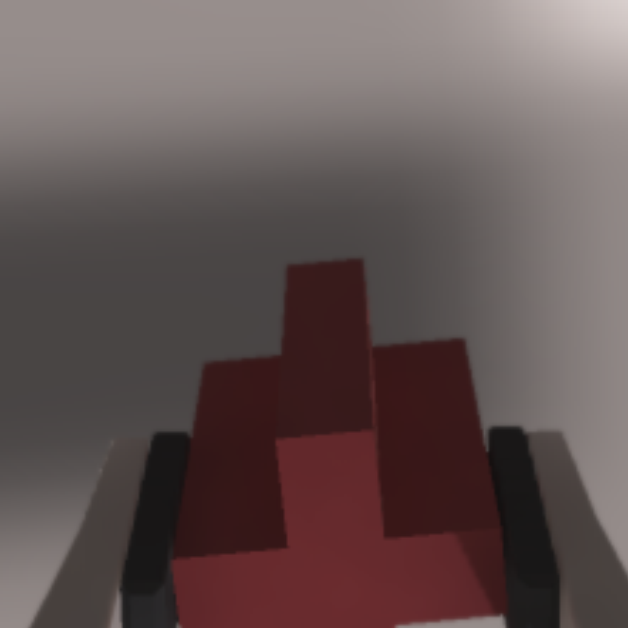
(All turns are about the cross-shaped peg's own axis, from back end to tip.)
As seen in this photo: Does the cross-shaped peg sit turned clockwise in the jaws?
No
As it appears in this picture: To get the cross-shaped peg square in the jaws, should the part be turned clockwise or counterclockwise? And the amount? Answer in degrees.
Clockwise, 5°
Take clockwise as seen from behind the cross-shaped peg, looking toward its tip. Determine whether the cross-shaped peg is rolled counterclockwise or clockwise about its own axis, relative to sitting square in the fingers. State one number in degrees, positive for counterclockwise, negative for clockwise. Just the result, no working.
5
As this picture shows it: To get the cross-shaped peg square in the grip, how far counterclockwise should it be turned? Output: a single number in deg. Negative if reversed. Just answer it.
-5
